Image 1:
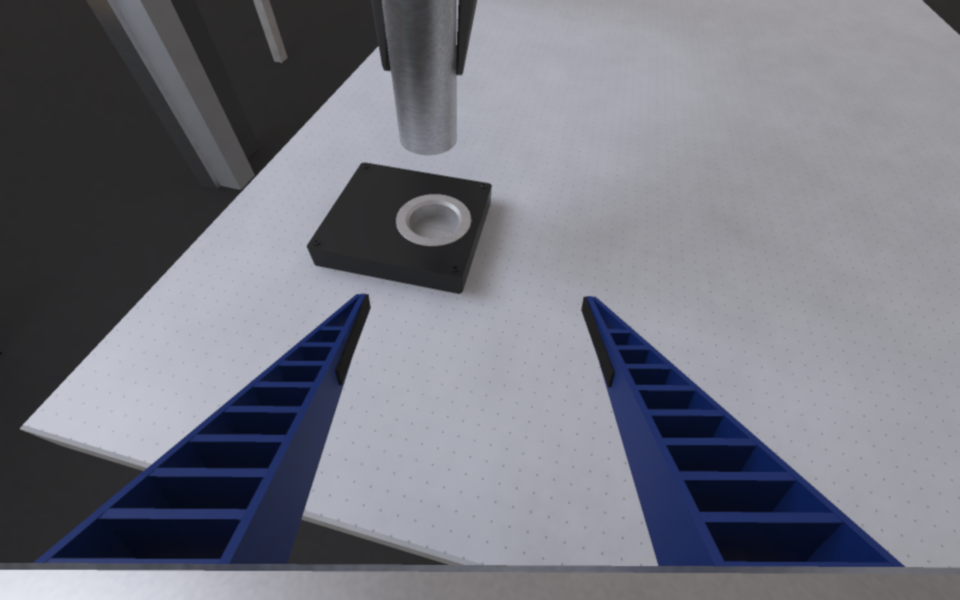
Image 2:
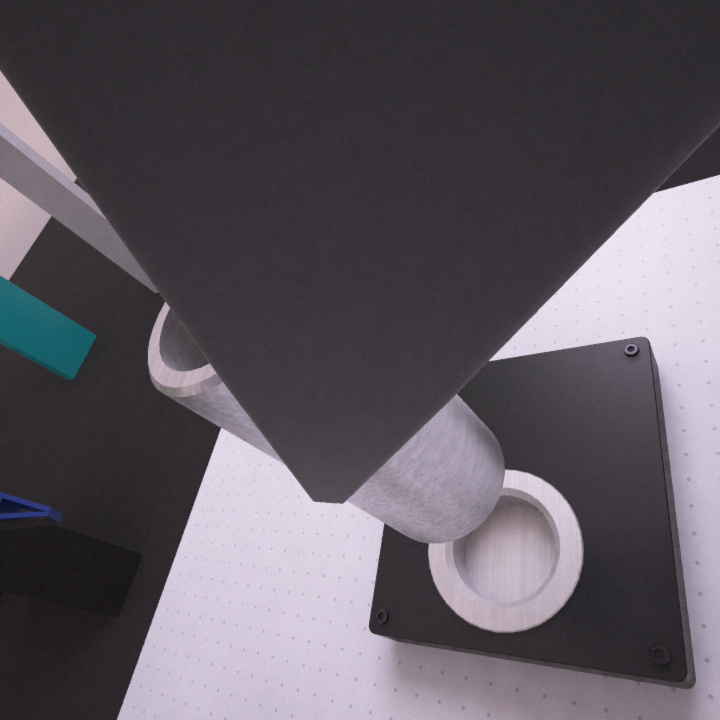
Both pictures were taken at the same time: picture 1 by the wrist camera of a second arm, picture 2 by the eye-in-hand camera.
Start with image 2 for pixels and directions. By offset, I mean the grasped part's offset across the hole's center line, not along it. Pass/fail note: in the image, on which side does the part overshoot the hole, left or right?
Right
